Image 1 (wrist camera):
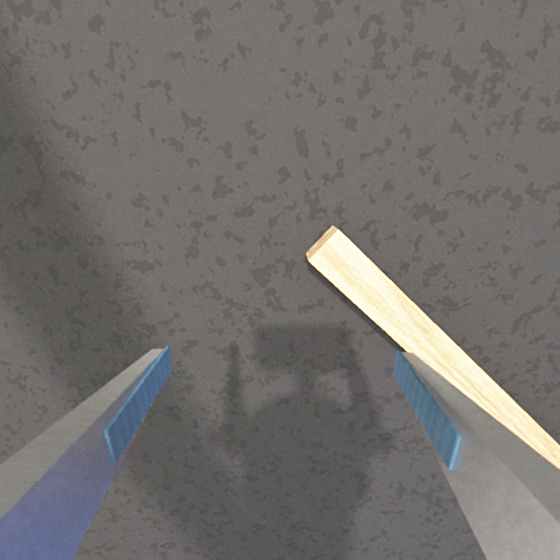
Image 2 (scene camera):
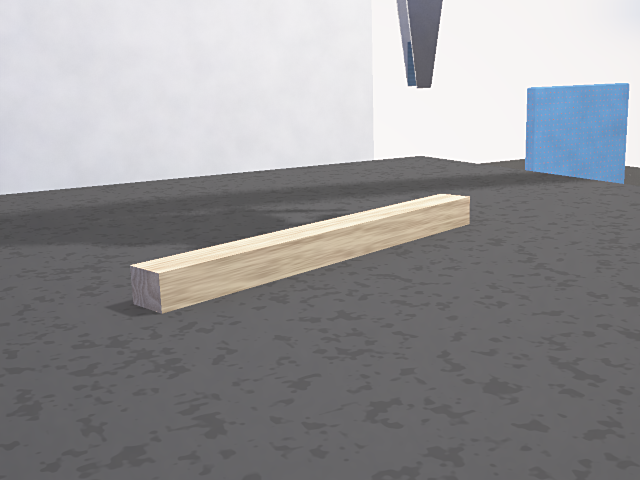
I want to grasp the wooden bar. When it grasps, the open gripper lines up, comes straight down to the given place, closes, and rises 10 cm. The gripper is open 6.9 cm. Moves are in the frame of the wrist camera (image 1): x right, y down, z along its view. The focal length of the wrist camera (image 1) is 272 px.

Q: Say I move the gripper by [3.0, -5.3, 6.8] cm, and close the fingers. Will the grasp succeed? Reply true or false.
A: false

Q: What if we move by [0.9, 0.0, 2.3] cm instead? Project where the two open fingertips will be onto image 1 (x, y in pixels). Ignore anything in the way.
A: [216, 341] and [392, 344]

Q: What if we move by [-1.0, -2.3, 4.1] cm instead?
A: [183, 282] and [333, 283]

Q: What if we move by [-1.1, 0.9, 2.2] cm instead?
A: [165, 365] and [342, 367]
